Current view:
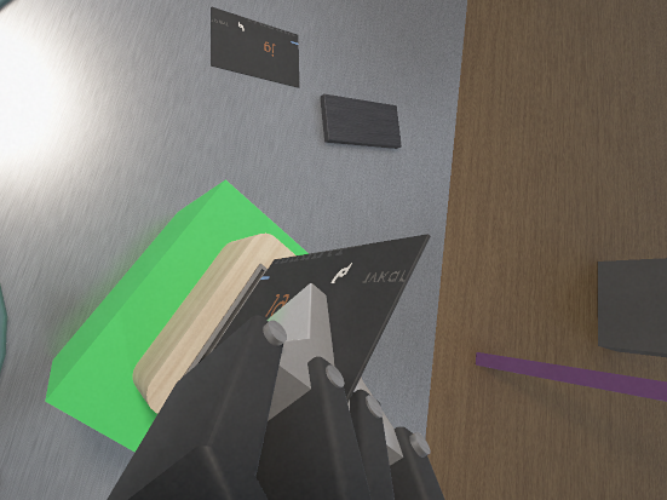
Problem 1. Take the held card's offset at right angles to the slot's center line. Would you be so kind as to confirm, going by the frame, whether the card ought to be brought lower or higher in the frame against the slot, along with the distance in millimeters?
Lower, 4.2 mm

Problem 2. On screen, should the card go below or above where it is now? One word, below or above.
below

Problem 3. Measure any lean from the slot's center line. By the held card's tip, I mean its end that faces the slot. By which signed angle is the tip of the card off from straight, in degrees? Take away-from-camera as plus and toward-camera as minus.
+2°

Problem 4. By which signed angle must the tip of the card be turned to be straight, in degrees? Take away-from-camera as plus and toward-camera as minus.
-2°
